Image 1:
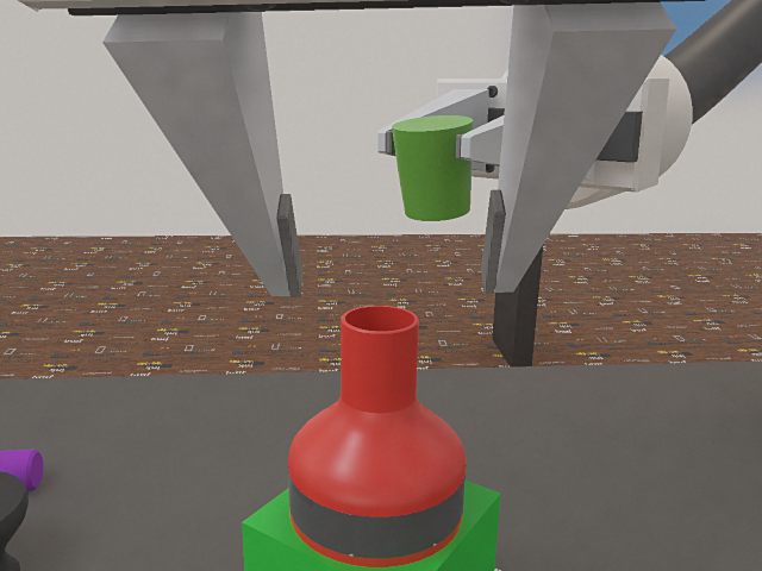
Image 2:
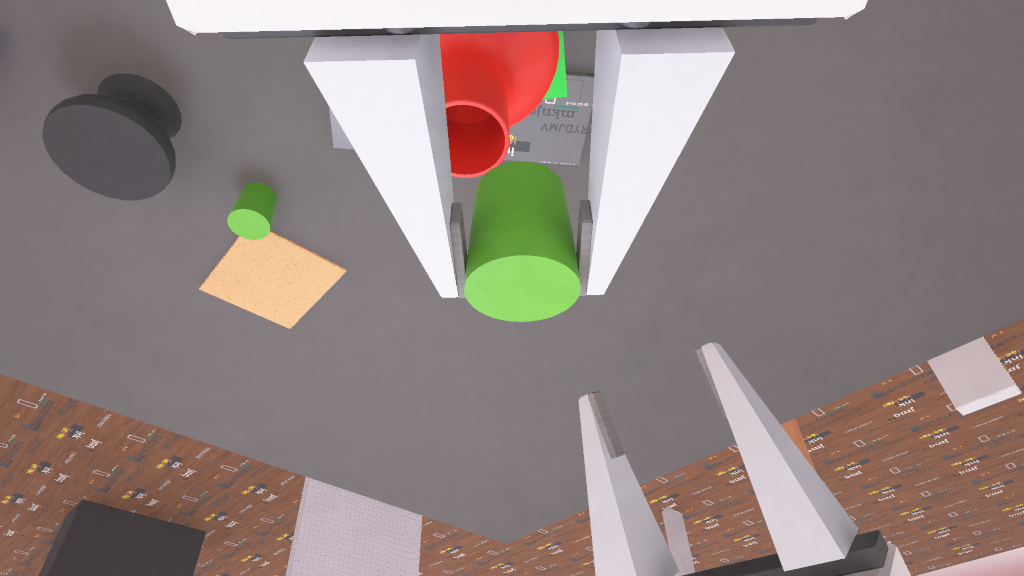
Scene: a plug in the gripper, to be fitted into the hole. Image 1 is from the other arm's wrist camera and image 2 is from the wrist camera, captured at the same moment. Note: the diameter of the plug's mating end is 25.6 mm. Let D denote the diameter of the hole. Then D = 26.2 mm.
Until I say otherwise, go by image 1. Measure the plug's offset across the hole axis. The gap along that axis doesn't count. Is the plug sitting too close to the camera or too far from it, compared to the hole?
Too close
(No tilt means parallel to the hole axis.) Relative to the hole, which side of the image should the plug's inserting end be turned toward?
Left
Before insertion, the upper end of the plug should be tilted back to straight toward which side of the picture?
Right
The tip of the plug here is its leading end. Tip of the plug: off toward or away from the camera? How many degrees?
Away, 6°
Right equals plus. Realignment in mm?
-19.7 mm
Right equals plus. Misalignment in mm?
19.7 mm
